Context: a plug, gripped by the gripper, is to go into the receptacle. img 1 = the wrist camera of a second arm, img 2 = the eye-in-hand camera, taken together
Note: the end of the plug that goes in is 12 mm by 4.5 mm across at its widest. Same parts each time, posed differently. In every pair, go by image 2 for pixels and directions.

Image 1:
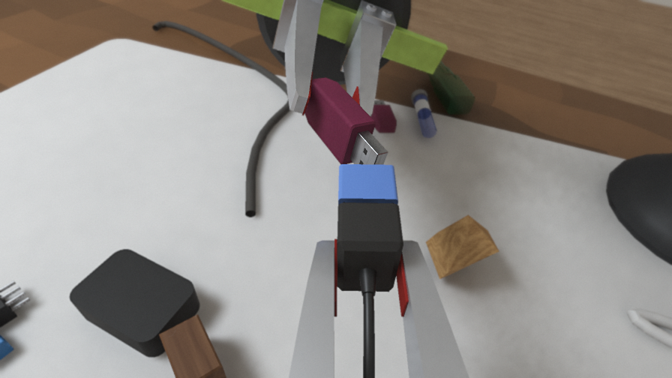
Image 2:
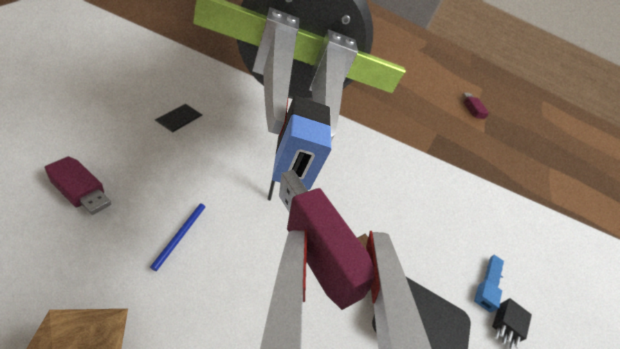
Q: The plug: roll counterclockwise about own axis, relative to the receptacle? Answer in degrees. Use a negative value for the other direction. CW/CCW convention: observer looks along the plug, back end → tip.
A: 12

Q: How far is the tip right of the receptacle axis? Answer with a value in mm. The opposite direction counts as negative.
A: -4.7

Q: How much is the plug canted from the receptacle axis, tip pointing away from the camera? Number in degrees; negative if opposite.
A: -4

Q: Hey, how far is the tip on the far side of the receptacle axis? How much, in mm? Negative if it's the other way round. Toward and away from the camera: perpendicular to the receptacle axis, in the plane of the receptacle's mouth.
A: -1.3
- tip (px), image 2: (285, 182)
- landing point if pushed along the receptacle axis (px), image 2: (287, 161)
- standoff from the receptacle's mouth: 11.2 mm

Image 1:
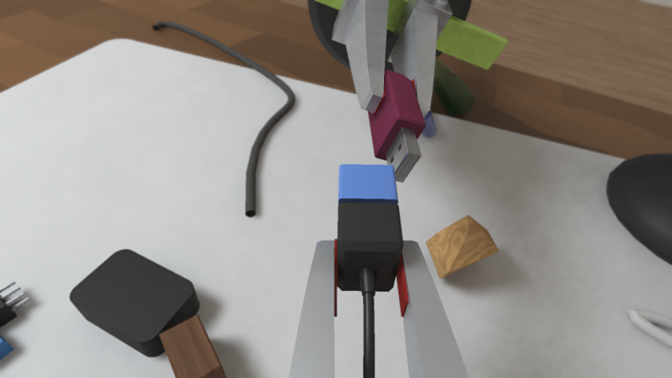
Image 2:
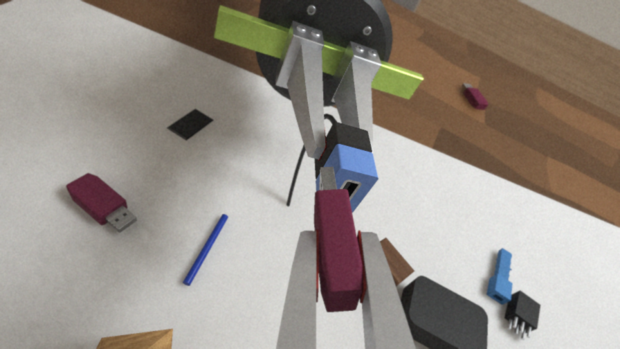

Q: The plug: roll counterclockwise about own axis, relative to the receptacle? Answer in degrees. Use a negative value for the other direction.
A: 20

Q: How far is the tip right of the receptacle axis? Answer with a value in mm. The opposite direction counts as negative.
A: -6.8

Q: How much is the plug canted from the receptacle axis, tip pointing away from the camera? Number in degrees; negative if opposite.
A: -2

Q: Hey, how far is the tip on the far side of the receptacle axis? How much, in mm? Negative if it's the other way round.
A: -12.5
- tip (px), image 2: (326, 178)
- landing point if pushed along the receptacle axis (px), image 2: (325, 172)
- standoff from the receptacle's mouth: 2.7 mm

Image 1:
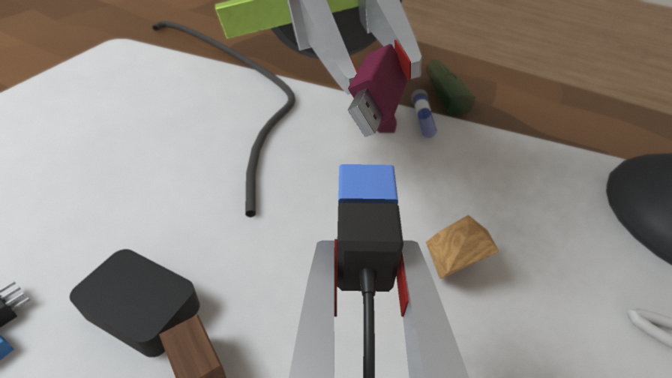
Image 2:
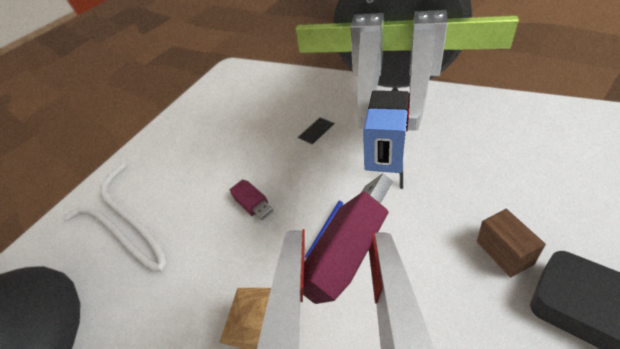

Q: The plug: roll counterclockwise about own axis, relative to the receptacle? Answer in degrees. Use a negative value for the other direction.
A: -35

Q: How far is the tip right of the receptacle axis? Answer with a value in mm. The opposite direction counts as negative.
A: 0.0

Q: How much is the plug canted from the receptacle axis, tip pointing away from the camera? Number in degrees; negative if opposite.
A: -2

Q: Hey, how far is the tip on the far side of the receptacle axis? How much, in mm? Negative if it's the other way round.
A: -8.2
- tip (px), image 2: (378, 183)
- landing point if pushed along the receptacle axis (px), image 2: (385, 136)
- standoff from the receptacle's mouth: 24.5 mm

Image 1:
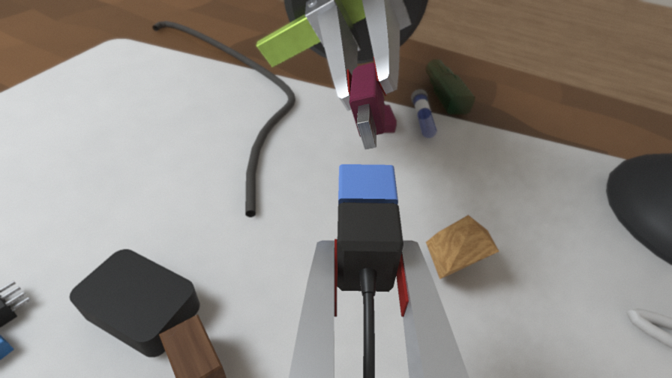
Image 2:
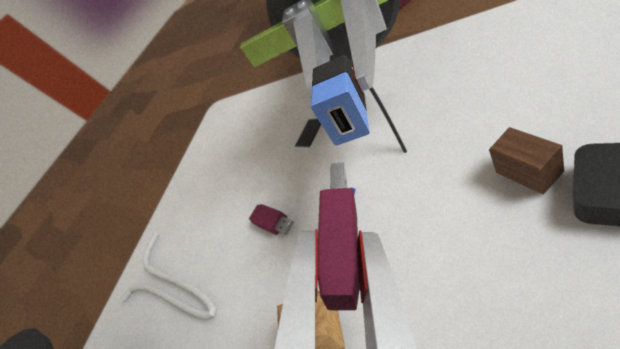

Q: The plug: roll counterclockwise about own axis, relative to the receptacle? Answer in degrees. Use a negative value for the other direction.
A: -17

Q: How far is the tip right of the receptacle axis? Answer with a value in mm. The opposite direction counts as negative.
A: -1.6

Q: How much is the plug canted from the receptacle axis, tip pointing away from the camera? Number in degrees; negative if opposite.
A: -5

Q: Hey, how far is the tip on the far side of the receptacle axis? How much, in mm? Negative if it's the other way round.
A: 0.6
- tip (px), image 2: (339, 173)
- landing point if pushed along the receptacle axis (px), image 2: (337, 122)
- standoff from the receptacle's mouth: 27.3 mm
